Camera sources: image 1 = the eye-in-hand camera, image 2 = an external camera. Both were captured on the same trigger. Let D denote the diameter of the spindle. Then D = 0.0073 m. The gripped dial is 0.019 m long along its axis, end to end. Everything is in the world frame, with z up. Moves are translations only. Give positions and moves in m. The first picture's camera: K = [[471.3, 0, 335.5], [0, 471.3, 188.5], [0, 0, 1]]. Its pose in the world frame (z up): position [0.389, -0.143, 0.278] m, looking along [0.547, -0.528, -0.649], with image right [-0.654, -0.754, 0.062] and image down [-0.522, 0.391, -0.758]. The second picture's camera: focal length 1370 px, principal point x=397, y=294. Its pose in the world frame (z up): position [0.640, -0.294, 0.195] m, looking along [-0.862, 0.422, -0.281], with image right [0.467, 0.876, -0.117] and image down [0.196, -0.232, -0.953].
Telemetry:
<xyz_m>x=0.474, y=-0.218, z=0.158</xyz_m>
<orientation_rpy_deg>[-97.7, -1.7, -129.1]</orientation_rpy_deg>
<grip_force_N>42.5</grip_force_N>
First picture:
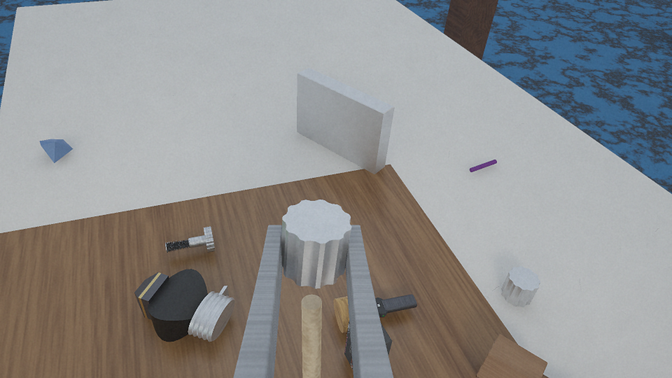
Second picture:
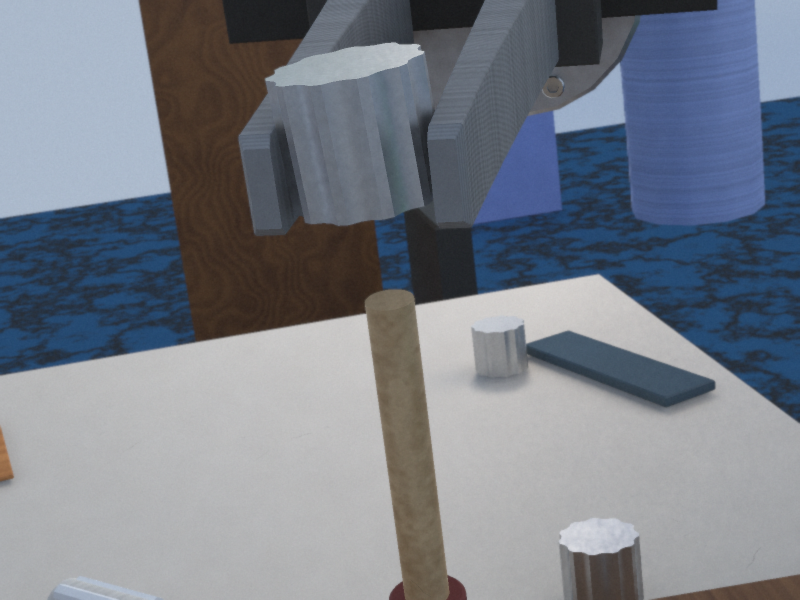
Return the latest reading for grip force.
42.5 N
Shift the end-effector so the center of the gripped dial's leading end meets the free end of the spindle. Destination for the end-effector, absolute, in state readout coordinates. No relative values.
x=0.471, y=-0.216, z=0.142
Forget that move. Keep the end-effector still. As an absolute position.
x=0.474, y=-0.218, z=0.158
